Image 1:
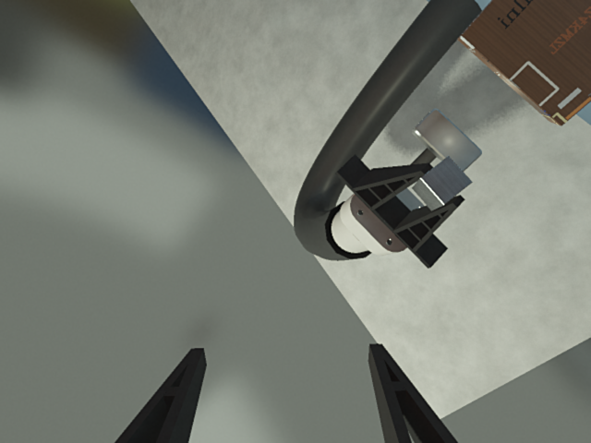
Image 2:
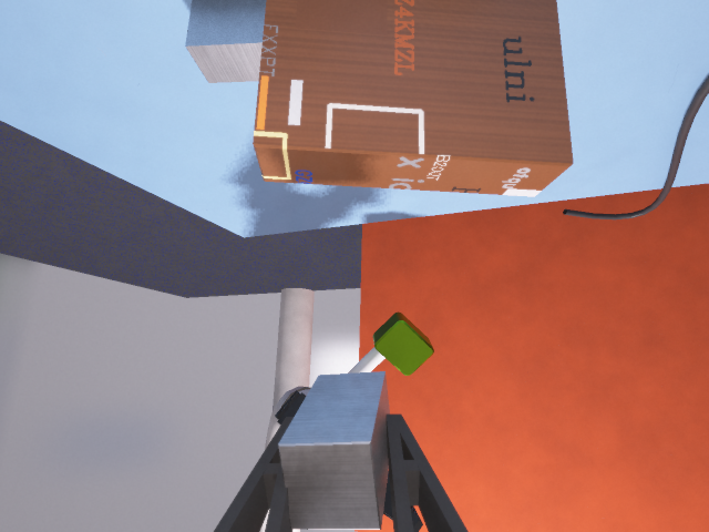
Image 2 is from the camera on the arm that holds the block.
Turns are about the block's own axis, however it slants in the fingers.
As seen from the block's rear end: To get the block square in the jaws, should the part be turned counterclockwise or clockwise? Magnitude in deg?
5° clockwise

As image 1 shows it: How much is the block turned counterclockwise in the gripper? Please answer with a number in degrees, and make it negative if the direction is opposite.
-5
